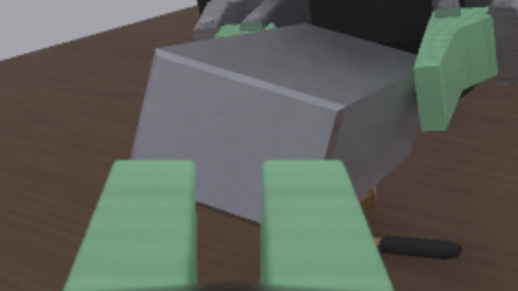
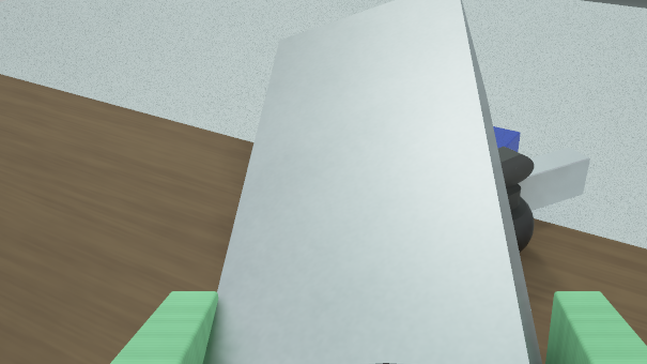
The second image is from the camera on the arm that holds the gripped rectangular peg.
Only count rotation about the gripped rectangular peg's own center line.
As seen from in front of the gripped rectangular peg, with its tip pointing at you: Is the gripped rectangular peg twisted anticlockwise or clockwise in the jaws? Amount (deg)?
19.1° clockwise
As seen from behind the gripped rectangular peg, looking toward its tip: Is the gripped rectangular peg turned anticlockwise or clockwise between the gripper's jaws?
Anticlockwise
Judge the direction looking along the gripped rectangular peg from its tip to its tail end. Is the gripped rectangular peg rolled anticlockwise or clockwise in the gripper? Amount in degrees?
19.1° clockwise
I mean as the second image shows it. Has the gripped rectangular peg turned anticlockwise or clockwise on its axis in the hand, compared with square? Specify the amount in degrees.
19.1° anticlockwise
